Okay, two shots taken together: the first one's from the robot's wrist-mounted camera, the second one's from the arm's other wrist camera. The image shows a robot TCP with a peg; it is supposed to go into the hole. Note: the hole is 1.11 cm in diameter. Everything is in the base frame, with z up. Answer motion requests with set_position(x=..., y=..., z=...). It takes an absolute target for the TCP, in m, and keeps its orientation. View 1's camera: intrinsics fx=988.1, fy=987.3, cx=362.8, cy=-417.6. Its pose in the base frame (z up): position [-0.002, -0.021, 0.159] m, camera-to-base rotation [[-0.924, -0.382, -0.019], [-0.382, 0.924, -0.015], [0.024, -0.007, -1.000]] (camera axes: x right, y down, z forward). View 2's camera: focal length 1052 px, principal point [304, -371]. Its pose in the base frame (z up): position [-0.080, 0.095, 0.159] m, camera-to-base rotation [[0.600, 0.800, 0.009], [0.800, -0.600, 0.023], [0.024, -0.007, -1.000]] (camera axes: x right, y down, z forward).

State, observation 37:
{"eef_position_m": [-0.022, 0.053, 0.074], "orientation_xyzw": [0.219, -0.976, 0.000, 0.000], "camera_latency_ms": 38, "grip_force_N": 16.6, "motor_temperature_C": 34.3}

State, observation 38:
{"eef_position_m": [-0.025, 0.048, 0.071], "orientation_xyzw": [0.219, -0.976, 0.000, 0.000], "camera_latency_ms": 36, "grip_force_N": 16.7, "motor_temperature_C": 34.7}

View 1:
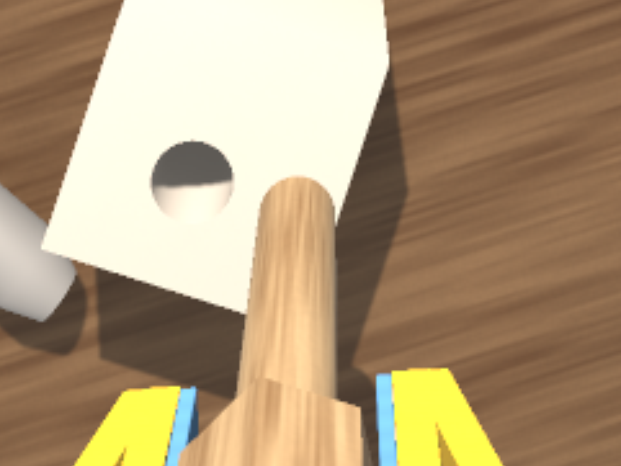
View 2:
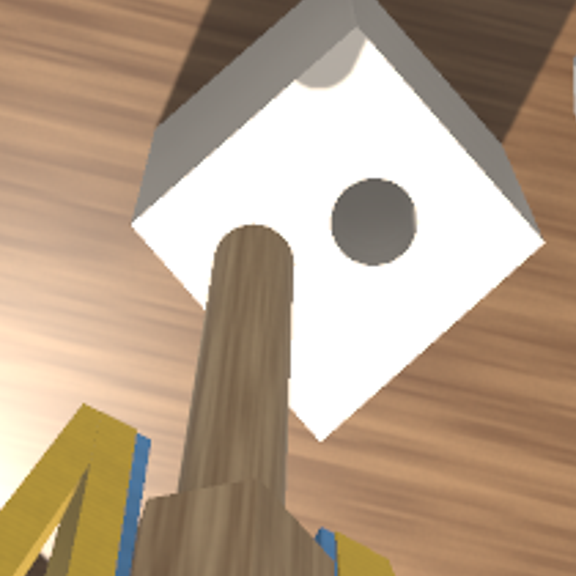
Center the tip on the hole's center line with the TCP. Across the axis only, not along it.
set_position(x=-0.013, y=0.058, z=0.071)
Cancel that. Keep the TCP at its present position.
set_position(x=-0.025, y=0.048, z=0.071)
